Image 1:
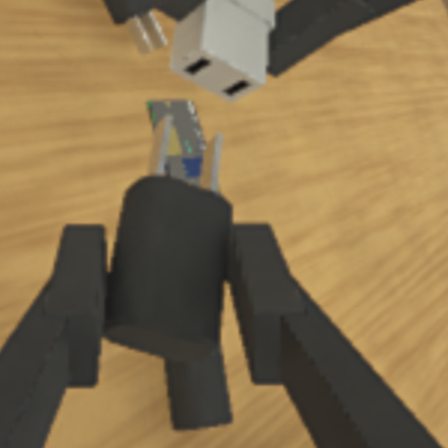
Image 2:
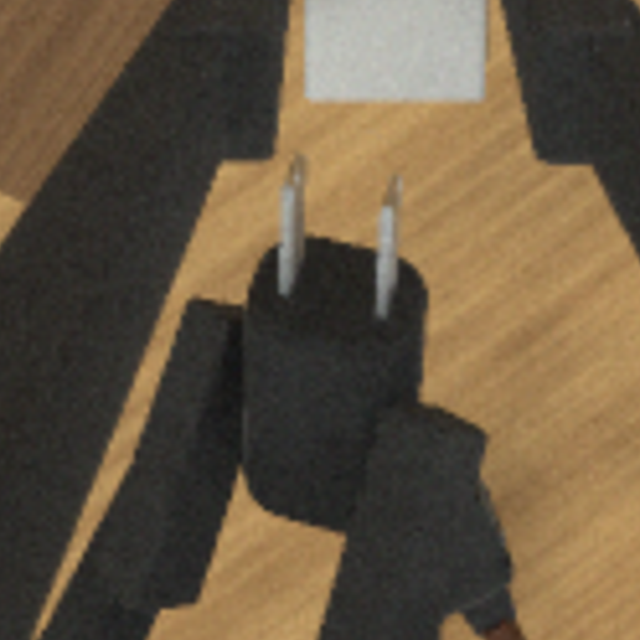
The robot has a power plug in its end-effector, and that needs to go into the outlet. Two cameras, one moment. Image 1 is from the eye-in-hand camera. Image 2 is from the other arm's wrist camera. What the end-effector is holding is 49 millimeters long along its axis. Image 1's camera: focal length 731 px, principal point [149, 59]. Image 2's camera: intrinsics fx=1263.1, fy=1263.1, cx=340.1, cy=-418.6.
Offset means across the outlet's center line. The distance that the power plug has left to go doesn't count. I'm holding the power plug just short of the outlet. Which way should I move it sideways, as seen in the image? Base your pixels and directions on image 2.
Right.

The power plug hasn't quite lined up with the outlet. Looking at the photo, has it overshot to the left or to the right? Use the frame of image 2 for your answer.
It has overshot to the left.

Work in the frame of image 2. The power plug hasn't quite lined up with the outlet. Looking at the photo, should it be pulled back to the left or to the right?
It should be pulled back to the right.

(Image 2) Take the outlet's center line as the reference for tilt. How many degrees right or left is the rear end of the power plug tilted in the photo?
2° left.

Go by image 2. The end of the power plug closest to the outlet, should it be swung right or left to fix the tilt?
It should be swung left.

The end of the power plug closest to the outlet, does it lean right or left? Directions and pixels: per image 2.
It leans right.
